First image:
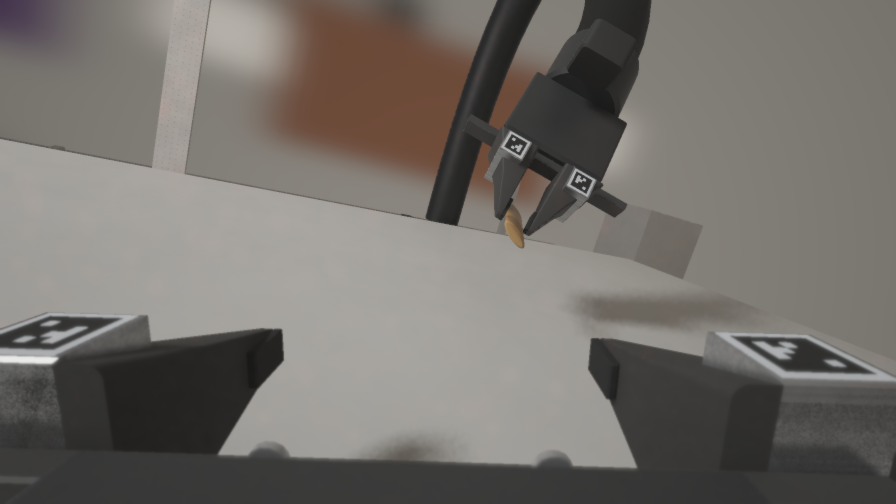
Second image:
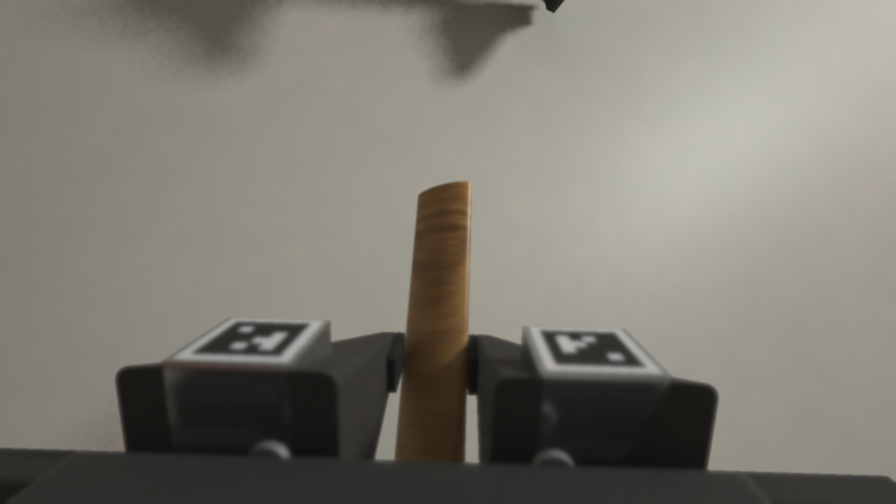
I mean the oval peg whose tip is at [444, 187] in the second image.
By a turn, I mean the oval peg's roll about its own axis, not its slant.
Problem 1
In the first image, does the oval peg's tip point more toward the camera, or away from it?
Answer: Toward

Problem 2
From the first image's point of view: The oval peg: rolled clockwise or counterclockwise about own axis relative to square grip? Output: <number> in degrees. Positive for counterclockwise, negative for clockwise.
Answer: -27
